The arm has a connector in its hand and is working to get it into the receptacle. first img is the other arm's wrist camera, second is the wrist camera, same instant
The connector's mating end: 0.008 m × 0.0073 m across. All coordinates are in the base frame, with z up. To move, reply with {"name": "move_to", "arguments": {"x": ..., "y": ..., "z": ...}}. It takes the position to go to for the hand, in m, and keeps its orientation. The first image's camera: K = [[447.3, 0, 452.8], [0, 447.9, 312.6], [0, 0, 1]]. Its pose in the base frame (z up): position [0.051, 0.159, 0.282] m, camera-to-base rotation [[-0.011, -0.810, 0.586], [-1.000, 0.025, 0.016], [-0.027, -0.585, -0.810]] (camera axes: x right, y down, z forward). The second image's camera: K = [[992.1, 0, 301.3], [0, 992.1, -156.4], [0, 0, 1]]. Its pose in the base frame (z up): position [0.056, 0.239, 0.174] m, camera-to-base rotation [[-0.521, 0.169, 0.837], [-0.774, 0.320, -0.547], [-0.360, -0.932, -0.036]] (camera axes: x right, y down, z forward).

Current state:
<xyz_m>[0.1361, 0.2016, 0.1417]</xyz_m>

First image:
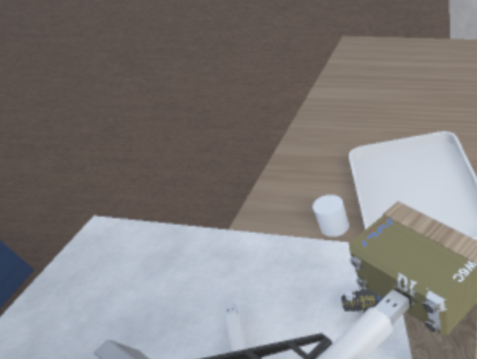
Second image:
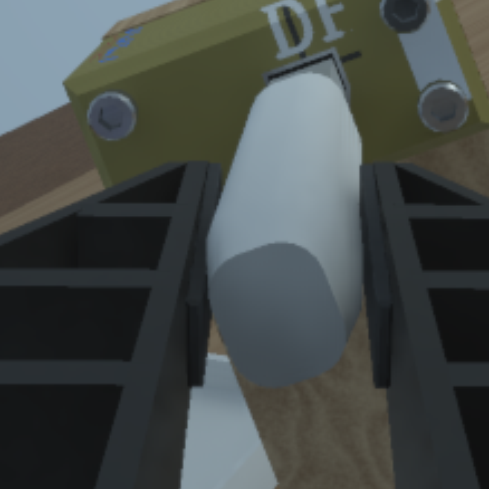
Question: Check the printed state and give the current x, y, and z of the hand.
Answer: [0.1361, 0.2016, 0.1417]
